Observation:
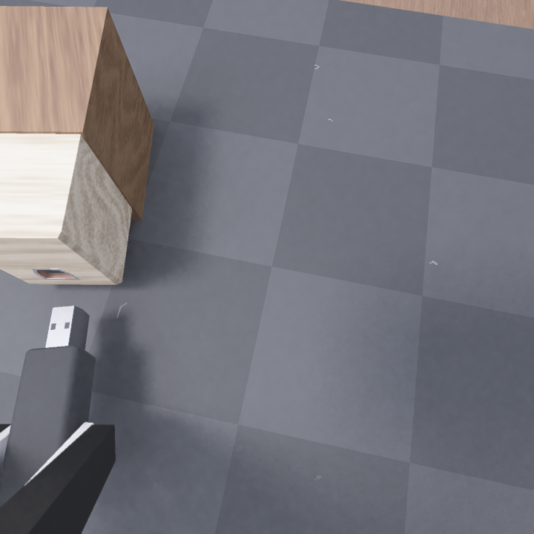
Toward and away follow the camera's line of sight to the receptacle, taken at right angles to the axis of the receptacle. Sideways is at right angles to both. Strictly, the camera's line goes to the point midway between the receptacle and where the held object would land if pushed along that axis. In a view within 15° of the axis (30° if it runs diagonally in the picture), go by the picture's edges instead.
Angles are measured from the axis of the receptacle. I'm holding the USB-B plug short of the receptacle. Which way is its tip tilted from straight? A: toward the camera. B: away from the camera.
B

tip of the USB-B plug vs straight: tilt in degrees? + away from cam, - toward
+11°

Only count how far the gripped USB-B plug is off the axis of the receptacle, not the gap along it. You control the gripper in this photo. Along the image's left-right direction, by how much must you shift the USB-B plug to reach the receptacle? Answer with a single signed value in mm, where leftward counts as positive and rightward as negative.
+5 mm

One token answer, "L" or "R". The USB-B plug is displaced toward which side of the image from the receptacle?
R
